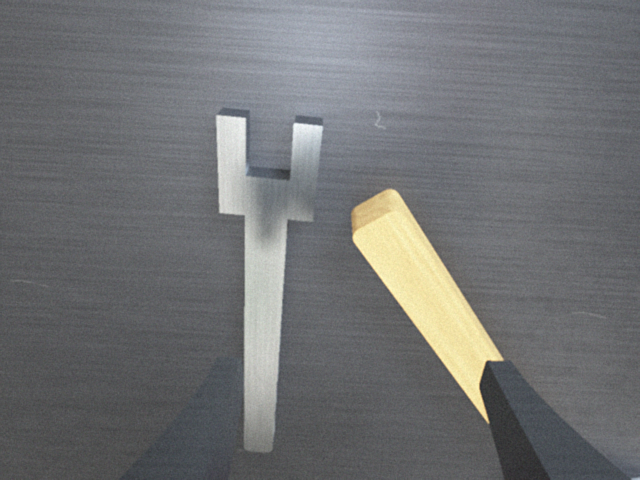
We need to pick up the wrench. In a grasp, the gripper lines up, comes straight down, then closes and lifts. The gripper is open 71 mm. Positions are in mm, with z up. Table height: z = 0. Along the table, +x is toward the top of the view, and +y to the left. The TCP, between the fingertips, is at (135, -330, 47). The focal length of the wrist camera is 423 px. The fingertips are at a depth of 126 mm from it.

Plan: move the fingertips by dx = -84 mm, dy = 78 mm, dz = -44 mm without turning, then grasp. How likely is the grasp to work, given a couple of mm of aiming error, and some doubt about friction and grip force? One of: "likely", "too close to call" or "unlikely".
unlikely

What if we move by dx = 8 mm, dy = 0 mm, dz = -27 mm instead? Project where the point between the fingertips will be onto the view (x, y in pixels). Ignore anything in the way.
(358, 291)

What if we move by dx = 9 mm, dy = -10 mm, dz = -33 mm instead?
(386, 279)

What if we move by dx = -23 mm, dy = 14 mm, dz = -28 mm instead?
(317, 352)

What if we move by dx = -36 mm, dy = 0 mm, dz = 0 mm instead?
(356, 442)

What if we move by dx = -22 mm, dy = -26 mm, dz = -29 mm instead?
(423, 349)

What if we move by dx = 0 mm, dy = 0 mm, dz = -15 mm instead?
(358, 333)

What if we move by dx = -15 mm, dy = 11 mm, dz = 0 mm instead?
(325, 403)
